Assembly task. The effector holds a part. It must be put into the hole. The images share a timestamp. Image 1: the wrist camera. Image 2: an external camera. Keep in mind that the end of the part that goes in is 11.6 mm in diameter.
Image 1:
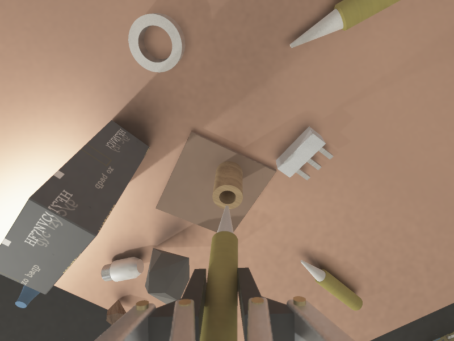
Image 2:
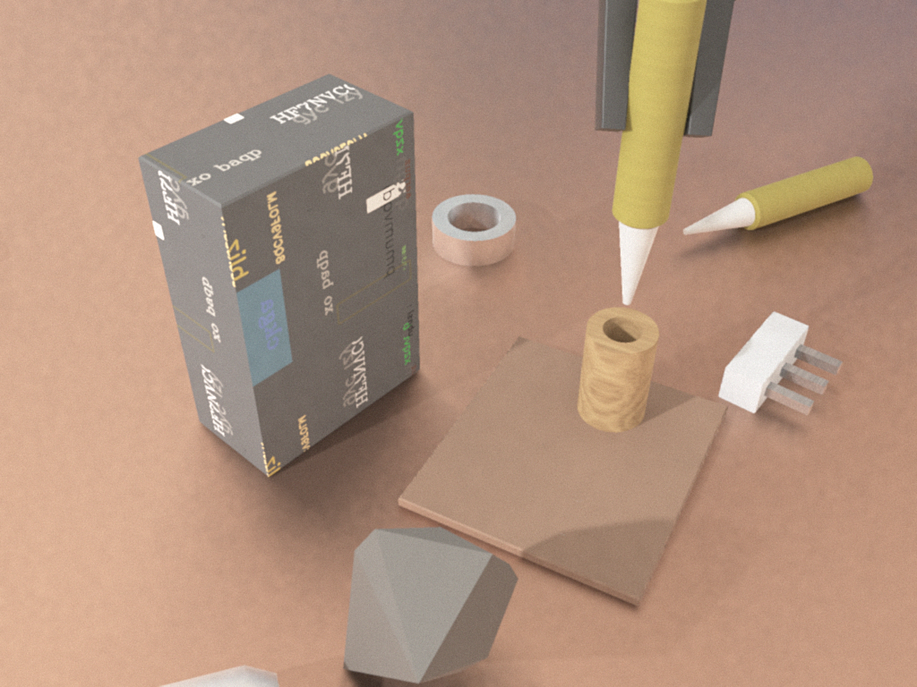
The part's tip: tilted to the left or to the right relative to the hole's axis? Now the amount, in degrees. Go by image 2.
0 degrees
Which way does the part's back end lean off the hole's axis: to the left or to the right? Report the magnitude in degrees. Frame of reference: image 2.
0 degrees
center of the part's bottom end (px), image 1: (227, 206)
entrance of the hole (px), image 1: (227, 197)
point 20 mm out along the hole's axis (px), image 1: (226, 216)
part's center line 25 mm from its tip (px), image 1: (225, 232)
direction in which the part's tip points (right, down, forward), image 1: [0.04, -0.52, 0.85]
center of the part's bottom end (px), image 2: (626, 302)
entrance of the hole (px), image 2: (622, 329)
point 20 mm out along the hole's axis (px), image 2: (630, 276)
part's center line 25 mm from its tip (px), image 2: (637, 232)
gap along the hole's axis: 11 mm
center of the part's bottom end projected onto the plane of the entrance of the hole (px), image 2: (622, 329)
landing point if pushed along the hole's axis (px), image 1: (227, 197)
